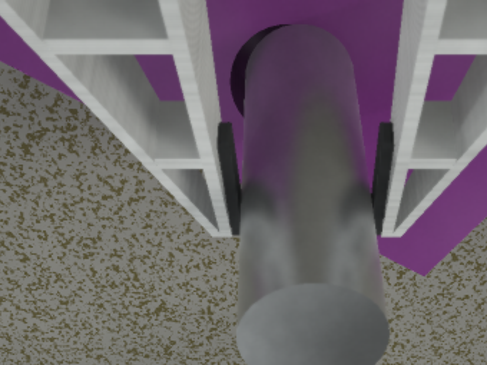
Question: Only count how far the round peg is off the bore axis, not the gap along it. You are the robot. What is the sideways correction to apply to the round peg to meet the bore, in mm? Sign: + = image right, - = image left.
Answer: -2 mm
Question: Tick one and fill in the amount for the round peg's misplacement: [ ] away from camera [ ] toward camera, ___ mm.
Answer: Toward camera, 1 mm
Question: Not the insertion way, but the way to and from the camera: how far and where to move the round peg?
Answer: 1 mm farther from the camera
